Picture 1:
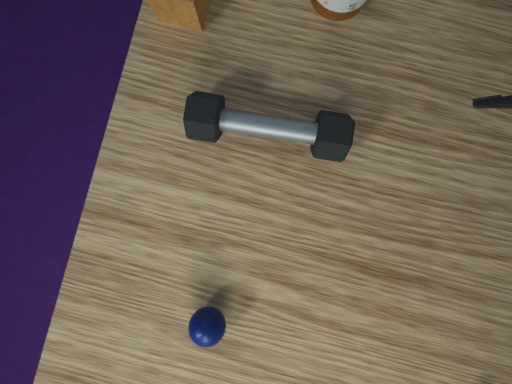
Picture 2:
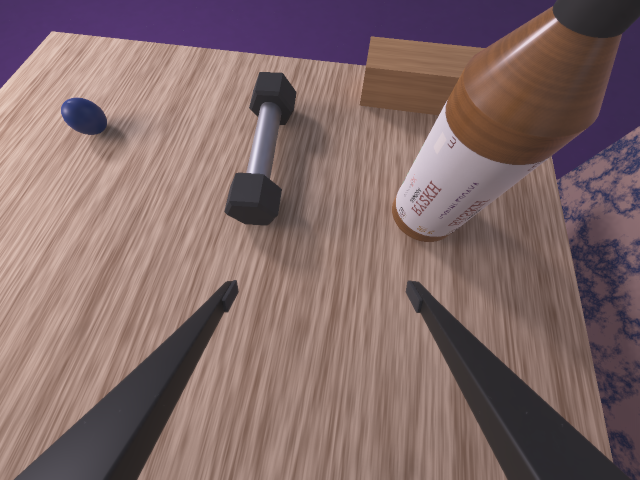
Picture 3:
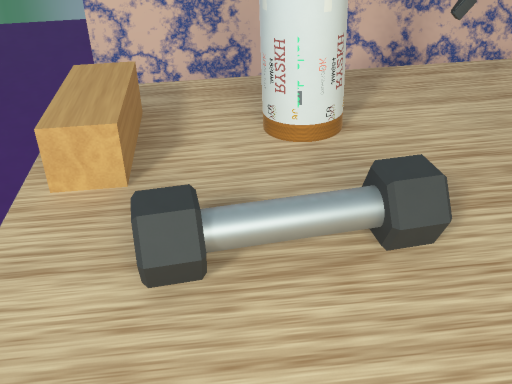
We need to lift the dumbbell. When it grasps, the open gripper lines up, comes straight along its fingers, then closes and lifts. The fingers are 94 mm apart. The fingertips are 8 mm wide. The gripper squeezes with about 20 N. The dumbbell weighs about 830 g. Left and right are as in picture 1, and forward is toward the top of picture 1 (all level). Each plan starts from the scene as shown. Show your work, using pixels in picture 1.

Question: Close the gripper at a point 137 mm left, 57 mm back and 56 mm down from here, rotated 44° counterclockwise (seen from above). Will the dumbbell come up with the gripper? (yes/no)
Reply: Open fingertips: (269, 95) and (329, 166)
Their height above the table: 39 mm
Way in: clear.
The fingers overlap it by 13 mm from their tips.
They only catch its edge, so the first finger pushes it aside.
Answer: no

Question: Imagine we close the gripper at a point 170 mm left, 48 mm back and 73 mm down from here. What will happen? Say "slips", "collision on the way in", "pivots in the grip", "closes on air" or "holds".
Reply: Open fingertips: (263, 170) and (270, 83)
Their height above the table: 21 mm
Way in: clear.
The fingers overlap it by 23 mm from their tips.
Width at the pads: 24 mm
Once gripped, the pads press on it about 5° from head-on.
Weight: about 830 g
Center of mass: (268, 126)
The pads can hold that.
Answer: holds
